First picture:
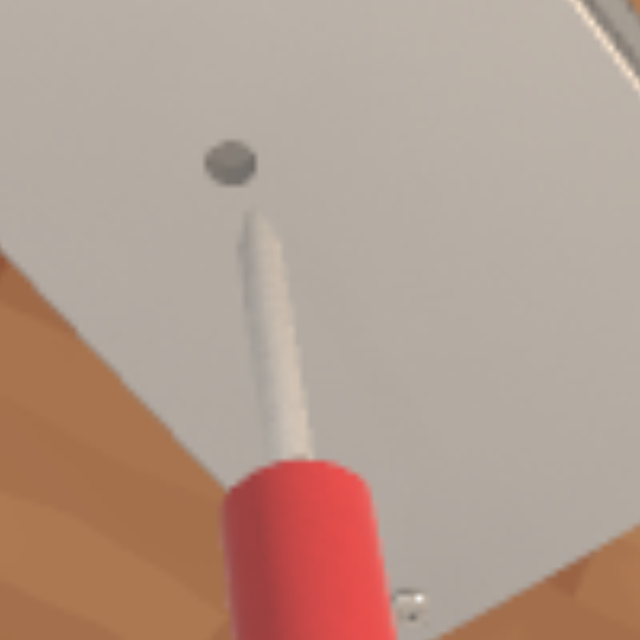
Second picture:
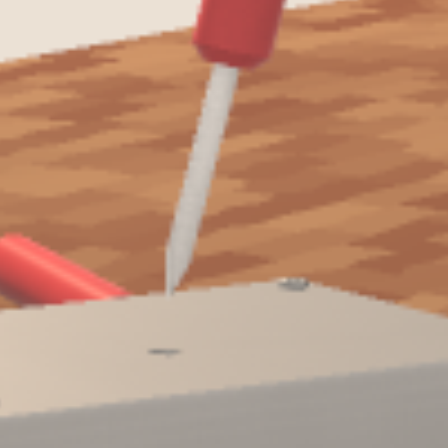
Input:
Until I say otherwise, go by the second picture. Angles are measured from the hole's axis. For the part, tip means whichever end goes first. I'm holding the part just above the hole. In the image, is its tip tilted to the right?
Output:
No

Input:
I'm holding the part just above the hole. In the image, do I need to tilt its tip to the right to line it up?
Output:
Yes

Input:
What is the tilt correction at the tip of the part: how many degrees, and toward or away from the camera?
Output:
7° away from the camera

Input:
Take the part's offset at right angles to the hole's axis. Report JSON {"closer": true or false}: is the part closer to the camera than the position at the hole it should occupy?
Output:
{"closer": false}
